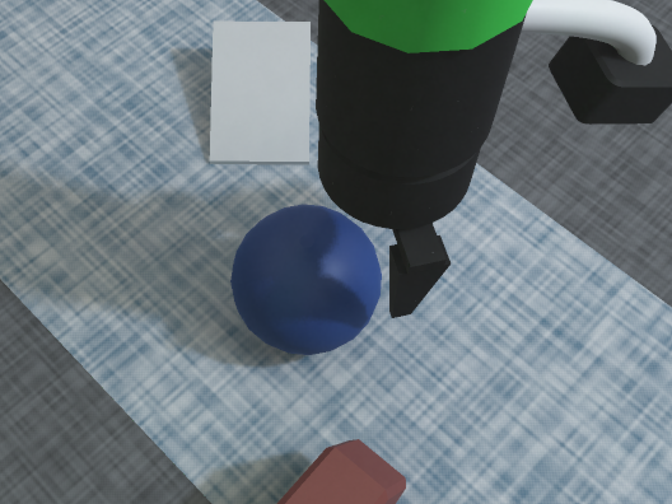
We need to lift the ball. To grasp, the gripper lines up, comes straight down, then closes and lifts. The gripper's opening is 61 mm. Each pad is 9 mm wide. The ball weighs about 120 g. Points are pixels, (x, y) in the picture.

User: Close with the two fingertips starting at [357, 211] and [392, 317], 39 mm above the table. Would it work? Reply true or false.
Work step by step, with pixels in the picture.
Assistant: Way in: clear.
The fingers overlap it by 18 mm from their tips.
They only catch its edge, so the first finger pushes it aside.
Answer: false
